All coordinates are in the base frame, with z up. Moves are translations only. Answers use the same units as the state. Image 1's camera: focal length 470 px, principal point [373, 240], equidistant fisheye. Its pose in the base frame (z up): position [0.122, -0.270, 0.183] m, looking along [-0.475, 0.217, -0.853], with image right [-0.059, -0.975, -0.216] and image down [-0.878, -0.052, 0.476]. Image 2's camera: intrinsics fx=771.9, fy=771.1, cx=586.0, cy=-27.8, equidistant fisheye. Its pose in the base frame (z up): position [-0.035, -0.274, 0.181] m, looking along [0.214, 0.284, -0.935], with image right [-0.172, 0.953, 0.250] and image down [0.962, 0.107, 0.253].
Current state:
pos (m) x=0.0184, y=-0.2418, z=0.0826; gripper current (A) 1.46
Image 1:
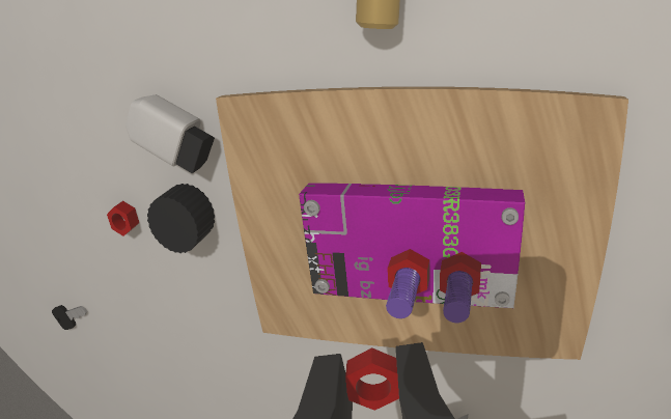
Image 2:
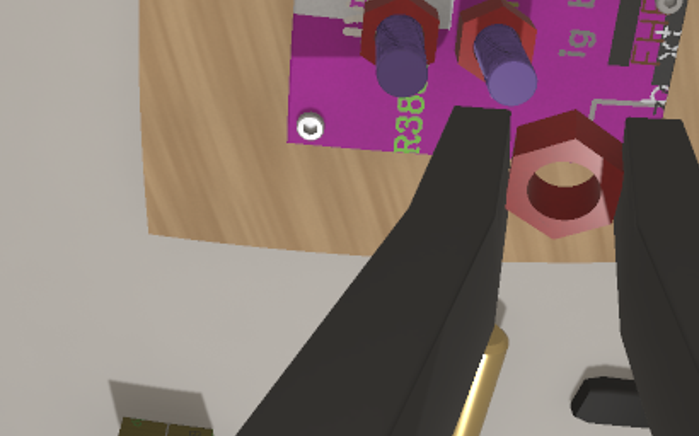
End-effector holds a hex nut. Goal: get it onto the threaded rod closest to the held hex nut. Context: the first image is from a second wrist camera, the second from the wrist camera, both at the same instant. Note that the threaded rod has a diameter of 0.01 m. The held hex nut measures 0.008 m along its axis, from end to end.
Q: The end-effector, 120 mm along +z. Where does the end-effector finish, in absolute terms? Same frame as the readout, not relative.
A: x=0.0184, y=-0.2418, z=0.2026
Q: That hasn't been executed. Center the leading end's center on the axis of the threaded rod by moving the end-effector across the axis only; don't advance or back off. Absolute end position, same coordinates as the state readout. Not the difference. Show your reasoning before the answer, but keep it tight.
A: Now at x=0.0184, y=-0.2418, z=0.0826
Move by x=0.0011, y=-0.0025, z=0.0000
x: 0.0184 + 0.0011 = 0.0195
y: -0.2418 - 0.0025 = -0.2443
z: 0.0826 + 0.0000 = 0.0826
=> x=0.0195, y=-0.2443, z=0.0826
